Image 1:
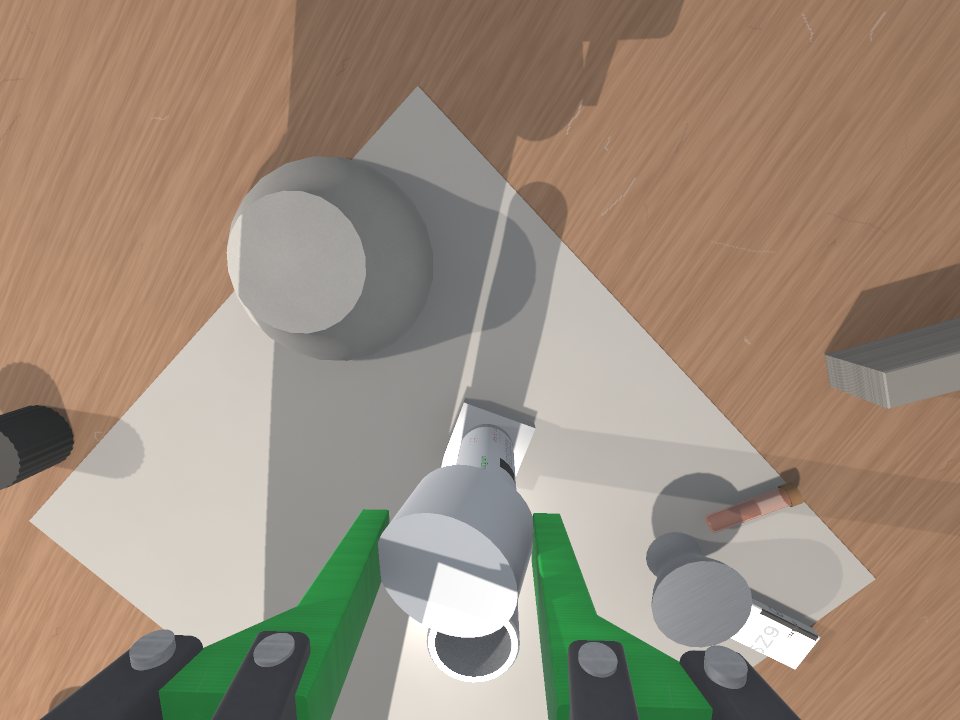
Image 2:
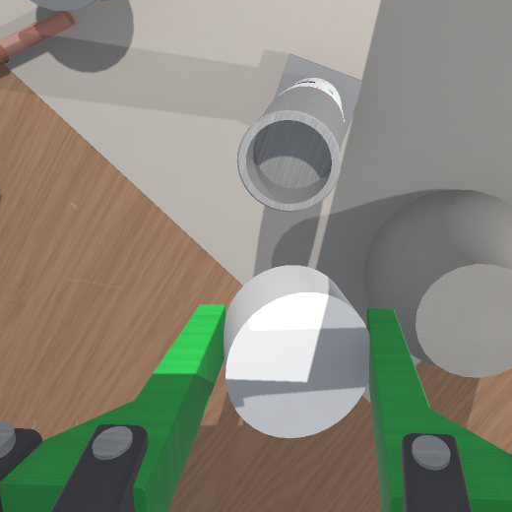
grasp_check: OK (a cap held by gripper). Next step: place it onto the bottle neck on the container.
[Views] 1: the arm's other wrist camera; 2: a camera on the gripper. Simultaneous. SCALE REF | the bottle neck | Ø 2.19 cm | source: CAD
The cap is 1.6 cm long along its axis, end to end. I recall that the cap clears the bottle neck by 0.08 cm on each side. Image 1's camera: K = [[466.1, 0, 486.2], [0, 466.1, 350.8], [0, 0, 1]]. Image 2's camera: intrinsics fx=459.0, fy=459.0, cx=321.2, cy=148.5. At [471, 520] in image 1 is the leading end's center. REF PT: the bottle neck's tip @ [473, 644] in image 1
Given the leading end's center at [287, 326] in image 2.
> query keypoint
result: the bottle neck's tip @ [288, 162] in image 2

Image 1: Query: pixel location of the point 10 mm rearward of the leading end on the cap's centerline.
[455, 554]
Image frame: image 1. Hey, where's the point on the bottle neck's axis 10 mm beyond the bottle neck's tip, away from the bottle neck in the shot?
[470, 682]
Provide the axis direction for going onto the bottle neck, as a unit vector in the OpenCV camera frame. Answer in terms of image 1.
[0.03, -0.20, 0.98]
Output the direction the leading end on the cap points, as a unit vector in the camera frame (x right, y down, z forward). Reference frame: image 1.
[0.29, -0.31, 0.90]
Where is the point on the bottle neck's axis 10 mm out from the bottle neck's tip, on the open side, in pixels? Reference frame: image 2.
[283, 174]
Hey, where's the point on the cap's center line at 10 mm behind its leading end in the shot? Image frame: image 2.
[296, 349]
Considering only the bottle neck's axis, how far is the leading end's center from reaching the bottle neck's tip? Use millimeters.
5 mm
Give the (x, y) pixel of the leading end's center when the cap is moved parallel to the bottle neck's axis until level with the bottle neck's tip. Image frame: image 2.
[289, 314]
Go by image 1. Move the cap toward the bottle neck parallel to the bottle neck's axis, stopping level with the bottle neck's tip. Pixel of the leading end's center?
[473, 508]
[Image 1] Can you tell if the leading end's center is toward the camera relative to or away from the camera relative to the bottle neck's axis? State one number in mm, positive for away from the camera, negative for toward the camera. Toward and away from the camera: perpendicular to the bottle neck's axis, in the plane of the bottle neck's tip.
-35
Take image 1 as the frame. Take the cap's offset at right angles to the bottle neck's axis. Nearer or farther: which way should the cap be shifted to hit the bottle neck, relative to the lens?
Farther
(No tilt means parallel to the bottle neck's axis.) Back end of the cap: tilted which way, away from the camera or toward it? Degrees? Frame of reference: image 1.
Away from the camera, 9°
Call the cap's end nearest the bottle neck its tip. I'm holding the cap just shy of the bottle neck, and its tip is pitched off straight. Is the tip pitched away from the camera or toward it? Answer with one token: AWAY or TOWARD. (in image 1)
TOWARD
